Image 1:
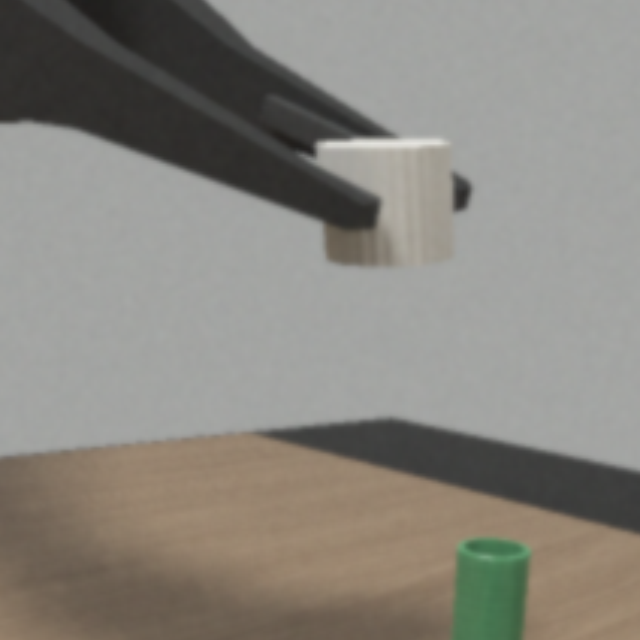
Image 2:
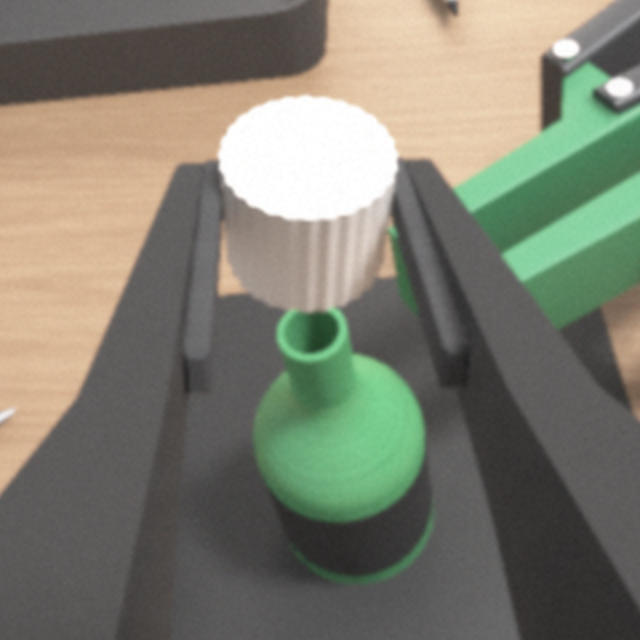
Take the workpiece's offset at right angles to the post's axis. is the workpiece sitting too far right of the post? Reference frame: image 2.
yes

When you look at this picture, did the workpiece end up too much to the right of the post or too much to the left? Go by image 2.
right

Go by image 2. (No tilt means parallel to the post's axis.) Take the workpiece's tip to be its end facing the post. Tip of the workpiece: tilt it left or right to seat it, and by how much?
Right by 10°

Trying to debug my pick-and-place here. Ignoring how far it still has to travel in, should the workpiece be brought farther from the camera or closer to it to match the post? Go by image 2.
Farther

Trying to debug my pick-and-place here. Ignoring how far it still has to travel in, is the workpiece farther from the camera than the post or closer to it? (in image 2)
Closer
